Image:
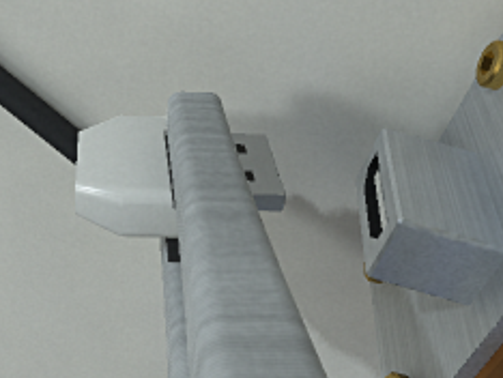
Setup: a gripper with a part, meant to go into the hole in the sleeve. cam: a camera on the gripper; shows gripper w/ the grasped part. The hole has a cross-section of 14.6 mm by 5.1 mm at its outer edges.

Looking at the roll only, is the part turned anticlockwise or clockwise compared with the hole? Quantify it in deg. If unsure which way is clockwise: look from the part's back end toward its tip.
Anticlockwise, 3 degrees
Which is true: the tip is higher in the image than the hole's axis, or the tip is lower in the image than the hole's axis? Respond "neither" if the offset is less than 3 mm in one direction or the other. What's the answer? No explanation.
neither
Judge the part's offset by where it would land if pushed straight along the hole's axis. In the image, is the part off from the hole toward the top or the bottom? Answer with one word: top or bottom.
bottom
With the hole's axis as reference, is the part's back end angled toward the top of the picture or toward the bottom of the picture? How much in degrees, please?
Down, 14 degrees
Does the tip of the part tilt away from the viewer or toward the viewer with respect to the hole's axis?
Away
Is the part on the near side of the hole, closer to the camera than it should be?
No
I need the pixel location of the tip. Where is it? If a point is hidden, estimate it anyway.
(273, 175)
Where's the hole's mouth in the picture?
(374, 197)
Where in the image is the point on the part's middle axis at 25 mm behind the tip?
(92, 171)
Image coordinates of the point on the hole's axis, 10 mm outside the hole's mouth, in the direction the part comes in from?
(300, 177)
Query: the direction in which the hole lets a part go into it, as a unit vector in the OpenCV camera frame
[0.96, 0.27, -0.07]
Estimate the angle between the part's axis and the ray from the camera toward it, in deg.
76 degrees
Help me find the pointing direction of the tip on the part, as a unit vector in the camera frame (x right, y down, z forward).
[1.00, 0.02, 0.01]
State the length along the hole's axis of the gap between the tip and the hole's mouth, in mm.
12.9 mm
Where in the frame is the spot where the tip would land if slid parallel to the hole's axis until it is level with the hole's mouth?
(365, 201)
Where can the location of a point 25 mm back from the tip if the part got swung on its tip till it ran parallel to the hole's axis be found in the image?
(99, 127)
